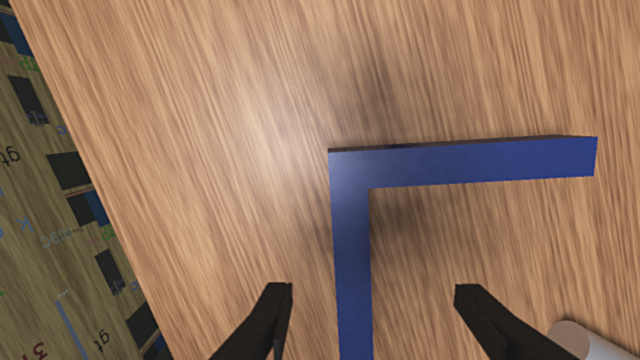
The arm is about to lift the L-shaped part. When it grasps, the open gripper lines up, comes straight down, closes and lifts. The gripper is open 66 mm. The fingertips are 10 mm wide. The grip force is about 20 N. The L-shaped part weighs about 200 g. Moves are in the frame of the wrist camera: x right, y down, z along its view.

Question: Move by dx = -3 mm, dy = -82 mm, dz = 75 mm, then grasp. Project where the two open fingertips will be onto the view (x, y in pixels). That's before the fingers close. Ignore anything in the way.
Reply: [297, 127] and [397, 126]

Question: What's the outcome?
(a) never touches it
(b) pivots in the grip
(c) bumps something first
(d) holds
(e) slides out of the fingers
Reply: a

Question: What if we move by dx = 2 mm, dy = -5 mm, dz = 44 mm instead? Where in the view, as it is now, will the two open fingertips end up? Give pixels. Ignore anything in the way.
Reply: [302, 254] and [421, 255]

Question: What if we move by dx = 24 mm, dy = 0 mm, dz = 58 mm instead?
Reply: [340, 257] and [450, 257]

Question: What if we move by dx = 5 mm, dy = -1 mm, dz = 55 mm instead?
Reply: [309, 257] and [421, 257]
